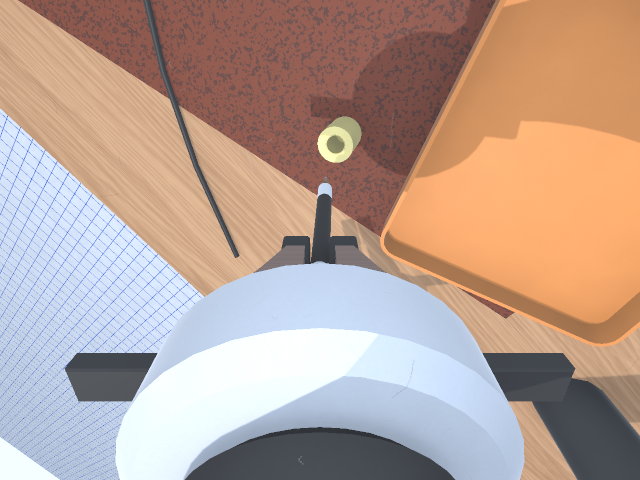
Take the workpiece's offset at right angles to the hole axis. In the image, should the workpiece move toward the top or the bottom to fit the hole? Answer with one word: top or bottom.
top
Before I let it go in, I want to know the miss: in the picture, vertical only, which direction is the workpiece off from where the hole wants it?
Down
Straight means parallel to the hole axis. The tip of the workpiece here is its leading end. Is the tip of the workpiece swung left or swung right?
It's swung left.
